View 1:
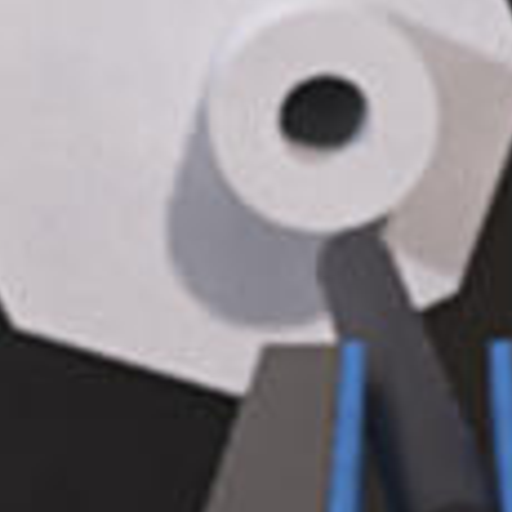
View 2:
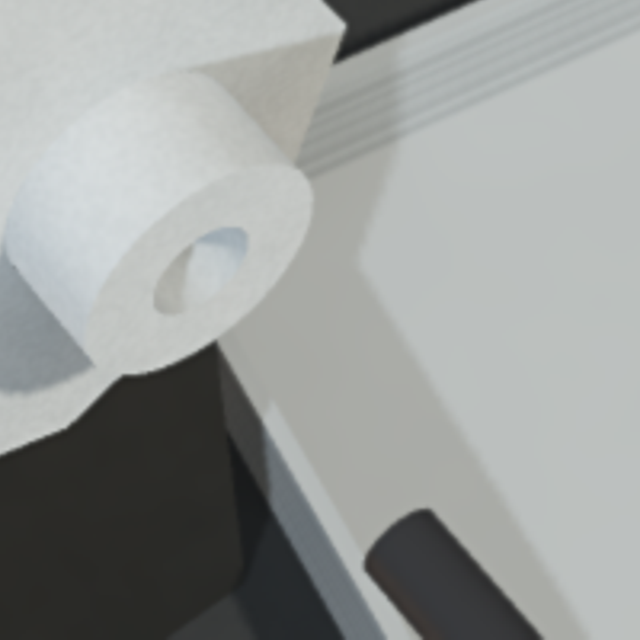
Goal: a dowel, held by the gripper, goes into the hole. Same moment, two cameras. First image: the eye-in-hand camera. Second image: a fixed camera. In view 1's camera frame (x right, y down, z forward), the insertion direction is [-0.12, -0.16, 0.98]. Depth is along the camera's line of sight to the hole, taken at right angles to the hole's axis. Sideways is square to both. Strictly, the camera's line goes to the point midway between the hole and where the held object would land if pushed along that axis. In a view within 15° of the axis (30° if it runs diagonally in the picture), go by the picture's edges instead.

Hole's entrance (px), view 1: (325, 120)
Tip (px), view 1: (355, 267)
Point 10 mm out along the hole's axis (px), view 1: (335, 145)
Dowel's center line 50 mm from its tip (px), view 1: (435, 487)
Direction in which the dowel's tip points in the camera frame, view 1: [-0.12, -0.16, 0.98]
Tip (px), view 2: (398, 541)
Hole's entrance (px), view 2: (201, 271)
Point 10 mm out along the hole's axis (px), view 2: (276, 357)
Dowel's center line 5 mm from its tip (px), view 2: (439, 588)
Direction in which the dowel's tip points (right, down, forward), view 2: [-0.59, -0.60, 0.54]
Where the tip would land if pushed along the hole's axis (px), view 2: (206, 317)
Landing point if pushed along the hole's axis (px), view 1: (327, 191)
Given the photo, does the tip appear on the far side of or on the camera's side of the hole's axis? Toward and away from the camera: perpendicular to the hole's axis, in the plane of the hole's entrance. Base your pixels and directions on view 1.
Far side
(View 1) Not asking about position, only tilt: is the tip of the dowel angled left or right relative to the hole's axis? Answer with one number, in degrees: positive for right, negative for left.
0
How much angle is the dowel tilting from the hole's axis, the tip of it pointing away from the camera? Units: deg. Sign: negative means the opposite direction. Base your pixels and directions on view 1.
0
